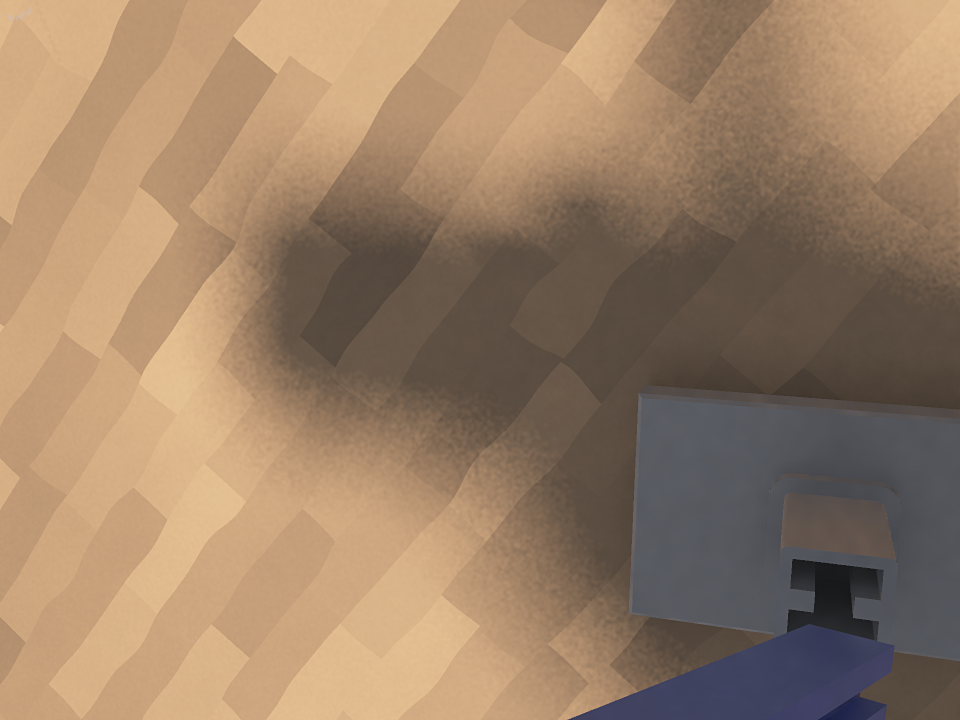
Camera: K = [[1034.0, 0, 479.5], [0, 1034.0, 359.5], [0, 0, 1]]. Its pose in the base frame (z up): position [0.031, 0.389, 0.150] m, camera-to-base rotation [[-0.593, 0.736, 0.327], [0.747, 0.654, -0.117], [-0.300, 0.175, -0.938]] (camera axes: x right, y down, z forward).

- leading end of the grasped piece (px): [845, 676]
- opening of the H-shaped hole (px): [834, 604]
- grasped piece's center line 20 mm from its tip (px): [783, 712]
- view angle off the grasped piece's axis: 19 deg
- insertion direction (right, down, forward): [0.30, -0.17, 0.94]
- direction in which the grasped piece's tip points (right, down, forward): [0.57, 0.09, 0.82]
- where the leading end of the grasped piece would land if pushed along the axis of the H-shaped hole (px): [843, 640]
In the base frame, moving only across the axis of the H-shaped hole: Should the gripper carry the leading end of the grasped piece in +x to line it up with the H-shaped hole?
no
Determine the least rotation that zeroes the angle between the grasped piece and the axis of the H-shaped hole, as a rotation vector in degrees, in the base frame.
[-23, -1, 0]
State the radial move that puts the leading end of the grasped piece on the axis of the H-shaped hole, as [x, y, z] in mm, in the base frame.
[-2.5, -3.6, 0.0]
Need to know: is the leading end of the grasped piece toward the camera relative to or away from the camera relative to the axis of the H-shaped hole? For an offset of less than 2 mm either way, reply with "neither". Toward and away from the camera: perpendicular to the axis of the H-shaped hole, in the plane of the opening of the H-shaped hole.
away
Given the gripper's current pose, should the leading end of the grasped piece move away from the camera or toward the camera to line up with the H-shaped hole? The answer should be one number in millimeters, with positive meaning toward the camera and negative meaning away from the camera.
4.3
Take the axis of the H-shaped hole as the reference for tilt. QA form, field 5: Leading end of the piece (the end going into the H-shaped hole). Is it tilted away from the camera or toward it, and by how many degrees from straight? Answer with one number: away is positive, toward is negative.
16°
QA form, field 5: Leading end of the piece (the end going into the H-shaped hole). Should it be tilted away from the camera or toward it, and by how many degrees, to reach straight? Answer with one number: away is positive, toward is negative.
-16°
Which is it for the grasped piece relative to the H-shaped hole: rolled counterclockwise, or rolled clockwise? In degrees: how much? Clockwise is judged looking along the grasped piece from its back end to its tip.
clockwise, 1 deg
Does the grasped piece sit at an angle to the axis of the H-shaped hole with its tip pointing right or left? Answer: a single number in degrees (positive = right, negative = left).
16
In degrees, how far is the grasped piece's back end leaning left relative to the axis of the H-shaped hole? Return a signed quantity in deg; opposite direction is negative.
16
